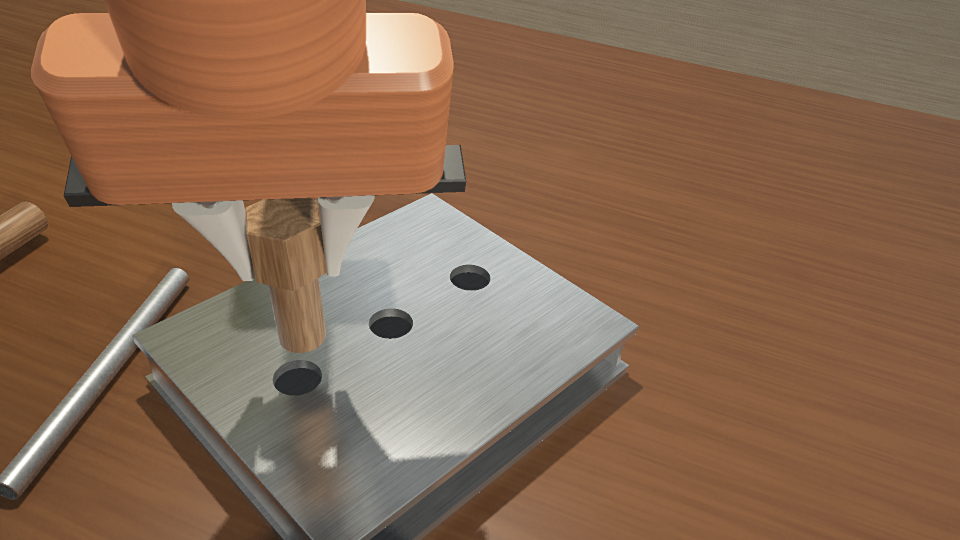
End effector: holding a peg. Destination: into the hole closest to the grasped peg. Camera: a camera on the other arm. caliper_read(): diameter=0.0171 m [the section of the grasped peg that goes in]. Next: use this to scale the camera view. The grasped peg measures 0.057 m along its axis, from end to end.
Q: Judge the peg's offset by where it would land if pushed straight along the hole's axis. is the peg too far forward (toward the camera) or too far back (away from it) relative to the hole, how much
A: too far back, 3.6 mm
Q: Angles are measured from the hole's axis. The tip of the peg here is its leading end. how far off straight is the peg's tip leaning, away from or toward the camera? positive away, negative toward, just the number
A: +3°
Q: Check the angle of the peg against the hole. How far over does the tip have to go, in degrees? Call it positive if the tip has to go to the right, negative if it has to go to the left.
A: -2°
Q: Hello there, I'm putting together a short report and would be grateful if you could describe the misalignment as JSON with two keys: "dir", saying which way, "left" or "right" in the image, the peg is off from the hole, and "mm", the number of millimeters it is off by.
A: {"dir": "right", "mm": 3.7}
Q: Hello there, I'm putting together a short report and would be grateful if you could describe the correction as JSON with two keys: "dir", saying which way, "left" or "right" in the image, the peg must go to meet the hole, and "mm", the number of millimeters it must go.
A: {"dir": "left", "mm": 3.7}
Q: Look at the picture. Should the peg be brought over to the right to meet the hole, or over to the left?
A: left
